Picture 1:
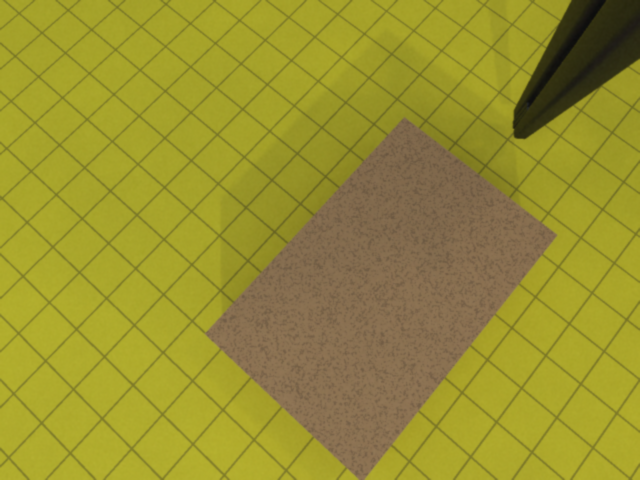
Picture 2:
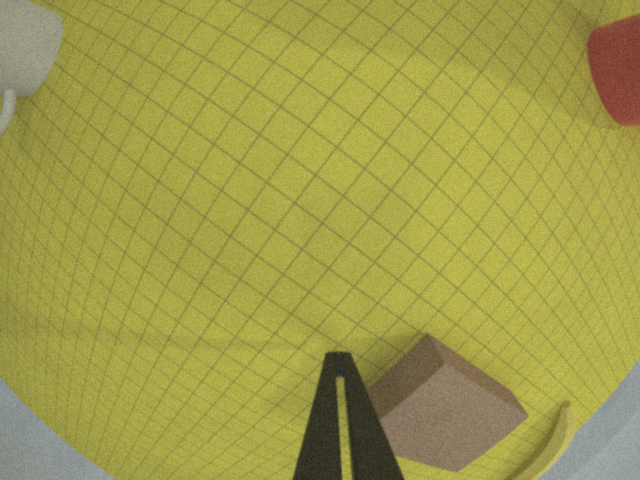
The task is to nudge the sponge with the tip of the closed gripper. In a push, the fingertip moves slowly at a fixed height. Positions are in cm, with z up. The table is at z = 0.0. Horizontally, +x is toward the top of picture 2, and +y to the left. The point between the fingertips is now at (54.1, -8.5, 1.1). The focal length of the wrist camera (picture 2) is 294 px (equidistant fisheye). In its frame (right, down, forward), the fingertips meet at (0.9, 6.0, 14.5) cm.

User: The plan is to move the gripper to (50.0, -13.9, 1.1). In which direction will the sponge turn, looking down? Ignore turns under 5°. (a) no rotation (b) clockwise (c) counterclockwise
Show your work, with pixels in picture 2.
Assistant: The push goes from (338, 354) to (422, 400).
In picture 2, it goes mostly right.
The center of mass is at (446, 415). Projected to the push's height, it's at (444, 411).
The push's line passes through the center of mass.
Pushing right, through the center of mass, slides it with almost no turn.
Answer: a

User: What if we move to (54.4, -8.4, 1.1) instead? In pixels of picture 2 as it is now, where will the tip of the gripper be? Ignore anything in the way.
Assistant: (336, 349)

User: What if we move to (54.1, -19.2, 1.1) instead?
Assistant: (512, 337)

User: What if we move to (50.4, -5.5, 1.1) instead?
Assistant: (285, 400)
